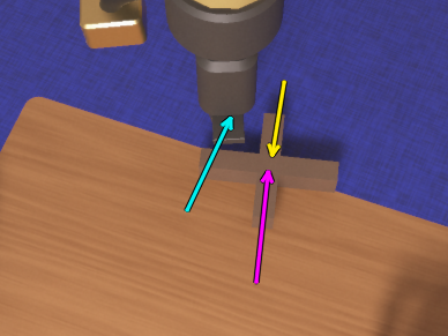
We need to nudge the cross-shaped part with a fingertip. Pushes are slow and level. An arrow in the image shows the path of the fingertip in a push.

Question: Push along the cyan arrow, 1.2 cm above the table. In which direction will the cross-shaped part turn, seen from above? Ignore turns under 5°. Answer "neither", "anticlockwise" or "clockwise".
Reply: clockwise
